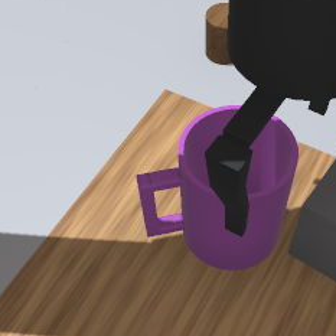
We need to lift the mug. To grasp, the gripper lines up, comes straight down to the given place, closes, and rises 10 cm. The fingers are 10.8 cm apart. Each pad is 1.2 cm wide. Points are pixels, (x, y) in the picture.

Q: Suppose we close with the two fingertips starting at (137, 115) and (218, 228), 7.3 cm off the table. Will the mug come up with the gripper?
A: Yes.
